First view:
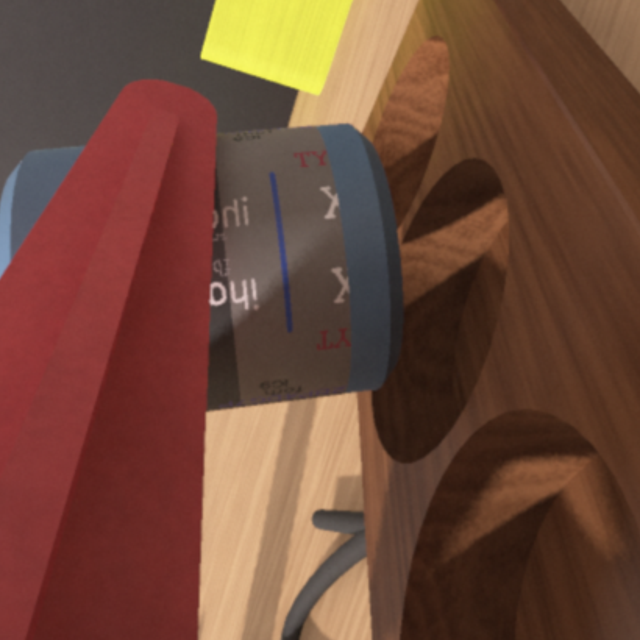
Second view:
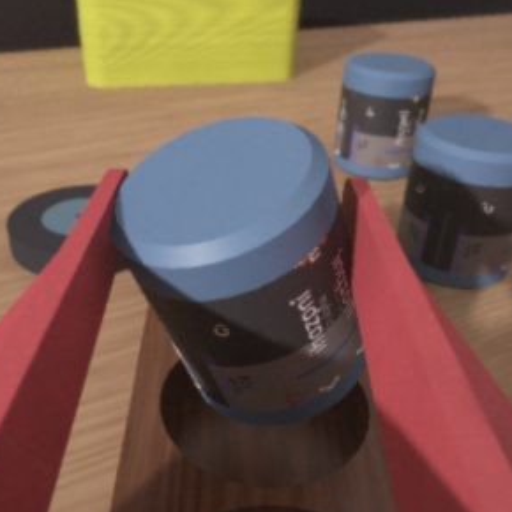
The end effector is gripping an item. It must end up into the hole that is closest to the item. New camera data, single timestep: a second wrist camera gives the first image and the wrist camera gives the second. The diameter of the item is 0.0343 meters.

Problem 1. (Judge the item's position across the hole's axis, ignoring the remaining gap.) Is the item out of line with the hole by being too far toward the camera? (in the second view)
No
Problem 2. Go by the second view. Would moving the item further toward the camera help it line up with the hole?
Yes
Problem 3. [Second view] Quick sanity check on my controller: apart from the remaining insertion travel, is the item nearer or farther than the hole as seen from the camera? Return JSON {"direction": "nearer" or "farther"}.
{"direction": "farther"}
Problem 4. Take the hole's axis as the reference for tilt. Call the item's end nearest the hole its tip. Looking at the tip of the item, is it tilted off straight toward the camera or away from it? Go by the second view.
Away
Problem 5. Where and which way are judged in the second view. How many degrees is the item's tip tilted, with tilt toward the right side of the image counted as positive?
18°
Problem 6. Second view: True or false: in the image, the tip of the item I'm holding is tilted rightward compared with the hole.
True
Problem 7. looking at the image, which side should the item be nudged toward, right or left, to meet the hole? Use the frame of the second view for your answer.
left
